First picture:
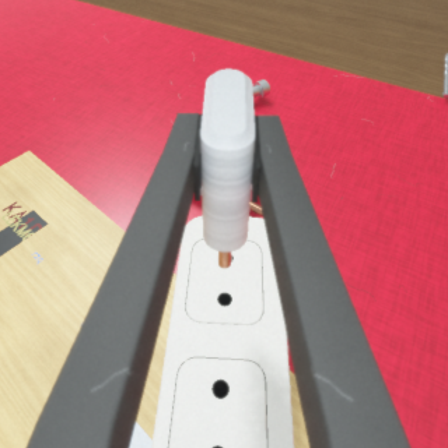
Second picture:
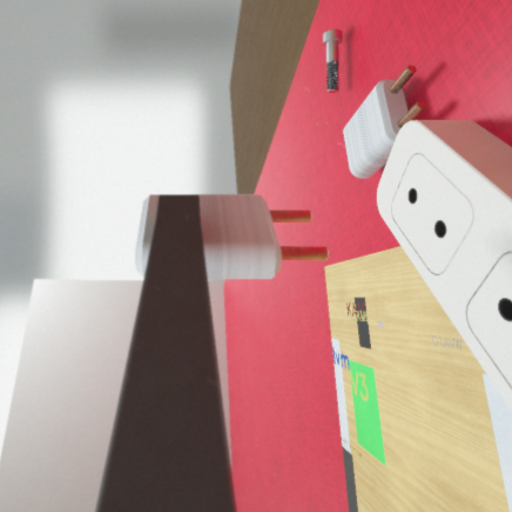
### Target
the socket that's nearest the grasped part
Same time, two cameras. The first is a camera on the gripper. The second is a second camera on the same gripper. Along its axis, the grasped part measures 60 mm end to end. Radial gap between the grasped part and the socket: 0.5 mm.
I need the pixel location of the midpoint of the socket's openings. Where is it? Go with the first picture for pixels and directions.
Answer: [225, 277]
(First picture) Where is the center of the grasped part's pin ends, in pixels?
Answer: [225, 239]
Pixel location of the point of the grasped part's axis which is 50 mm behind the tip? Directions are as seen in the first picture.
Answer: [228, 127]
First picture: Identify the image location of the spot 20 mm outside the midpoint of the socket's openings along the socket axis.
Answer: [226, 248]
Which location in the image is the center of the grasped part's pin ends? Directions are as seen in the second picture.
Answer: [318, 233]
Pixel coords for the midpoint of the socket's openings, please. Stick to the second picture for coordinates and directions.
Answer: [425, 211]
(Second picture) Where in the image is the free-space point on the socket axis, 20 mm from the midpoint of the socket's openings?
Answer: [368, 211]
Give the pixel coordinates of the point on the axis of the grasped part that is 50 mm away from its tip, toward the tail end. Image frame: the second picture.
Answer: [169, 233]
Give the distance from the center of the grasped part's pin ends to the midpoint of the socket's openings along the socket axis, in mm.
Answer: 41.2 mm
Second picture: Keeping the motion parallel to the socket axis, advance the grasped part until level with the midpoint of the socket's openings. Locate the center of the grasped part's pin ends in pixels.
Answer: [443, 234]
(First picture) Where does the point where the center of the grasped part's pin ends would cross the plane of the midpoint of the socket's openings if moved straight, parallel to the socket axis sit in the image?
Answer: [223, 304]
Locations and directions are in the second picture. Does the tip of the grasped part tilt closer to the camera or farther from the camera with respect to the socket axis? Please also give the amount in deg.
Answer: 0°
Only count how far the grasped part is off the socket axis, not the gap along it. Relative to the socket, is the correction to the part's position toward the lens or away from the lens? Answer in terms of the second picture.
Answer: Away from the lens
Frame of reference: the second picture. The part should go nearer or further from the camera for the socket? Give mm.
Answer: Further, 8.7 mm.
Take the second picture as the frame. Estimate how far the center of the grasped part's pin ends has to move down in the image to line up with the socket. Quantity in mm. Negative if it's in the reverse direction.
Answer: -7.8
